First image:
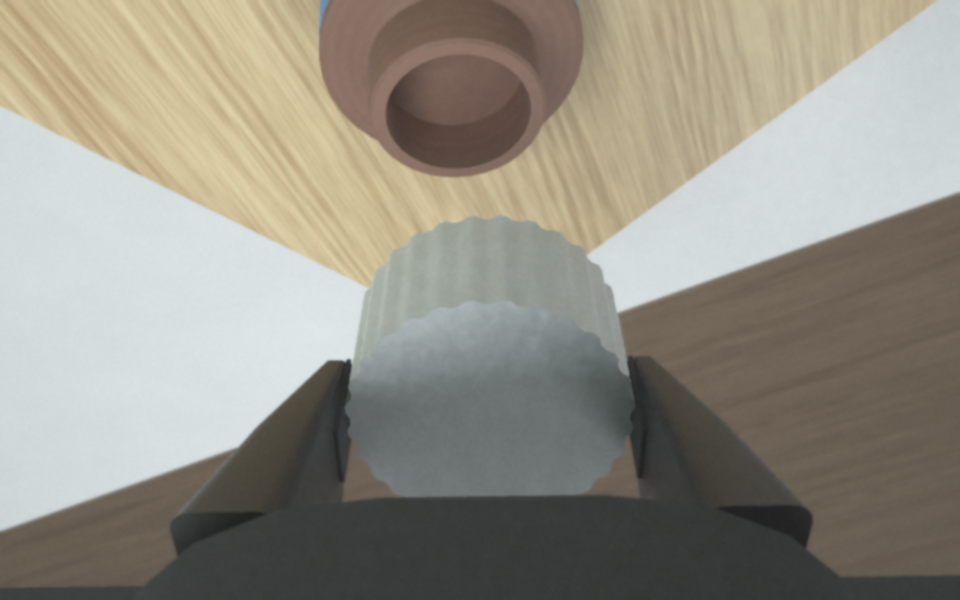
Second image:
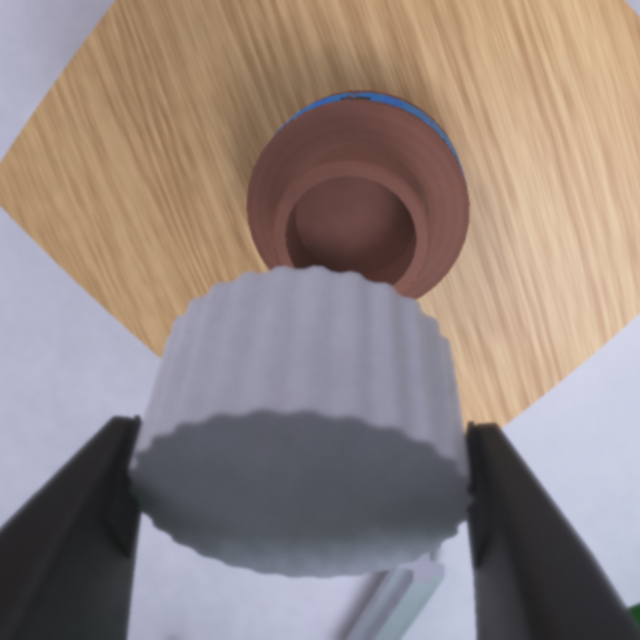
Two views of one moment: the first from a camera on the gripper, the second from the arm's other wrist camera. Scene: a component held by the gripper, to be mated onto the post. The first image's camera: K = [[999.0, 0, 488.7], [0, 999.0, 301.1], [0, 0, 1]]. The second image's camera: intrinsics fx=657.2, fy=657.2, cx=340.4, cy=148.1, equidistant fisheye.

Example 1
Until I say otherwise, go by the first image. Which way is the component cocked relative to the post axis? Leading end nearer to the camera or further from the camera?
Further

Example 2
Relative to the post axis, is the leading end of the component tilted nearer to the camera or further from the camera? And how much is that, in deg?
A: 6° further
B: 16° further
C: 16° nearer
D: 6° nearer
B

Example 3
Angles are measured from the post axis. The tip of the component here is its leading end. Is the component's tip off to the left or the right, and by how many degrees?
The right, 3°

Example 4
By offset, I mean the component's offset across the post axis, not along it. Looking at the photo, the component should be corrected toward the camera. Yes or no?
No

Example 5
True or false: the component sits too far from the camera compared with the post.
False
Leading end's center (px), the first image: (489, 326)
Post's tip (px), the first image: (458, 114)
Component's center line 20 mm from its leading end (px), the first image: (490, 417)
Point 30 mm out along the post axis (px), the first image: (471, 237)
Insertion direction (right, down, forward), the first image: [-0.09, -0.77, 0.63]
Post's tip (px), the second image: (350, 239)
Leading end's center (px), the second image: (308, 376)
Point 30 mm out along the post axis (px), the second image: (333, 308)
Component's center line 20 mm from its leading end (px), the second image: (299, 509)
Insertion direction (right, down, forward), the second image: [0.10, -0.22, 0.97]
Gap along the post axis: 48.8 mm
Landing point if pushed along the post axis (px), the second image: (344, 242)
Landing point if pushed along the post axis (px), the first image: (464, 111)
